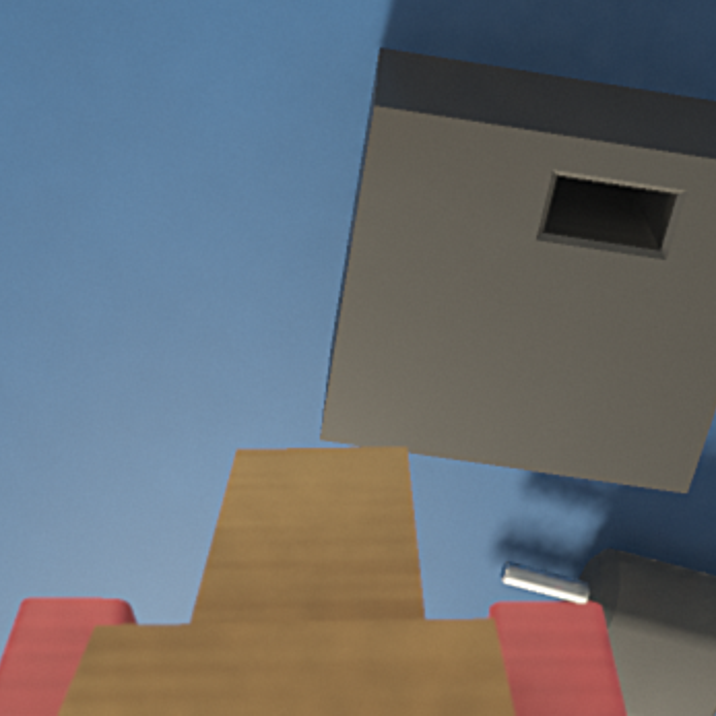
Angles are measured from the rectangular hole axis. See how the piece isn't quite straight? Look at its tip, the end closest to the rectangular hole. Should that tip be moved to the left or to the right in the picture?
Right

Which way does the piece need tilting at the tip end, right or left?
Right

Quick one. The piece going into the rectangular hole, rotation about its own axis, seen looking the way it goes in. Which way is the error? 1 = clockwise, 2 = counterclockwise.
2

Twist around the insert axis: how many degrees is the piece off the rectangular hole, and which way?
10°, counterclockwise

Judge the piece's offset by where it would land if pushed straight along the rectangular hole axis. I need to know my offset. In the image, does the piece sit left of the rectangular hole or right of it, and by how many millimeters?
Left of it, 41 mm

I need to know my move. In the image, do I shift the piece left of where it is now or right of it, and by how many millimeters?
Right of it, 41 mm

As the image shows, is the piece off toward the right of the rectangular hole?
No

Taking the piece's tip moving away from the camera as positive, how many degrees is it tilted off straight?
12°
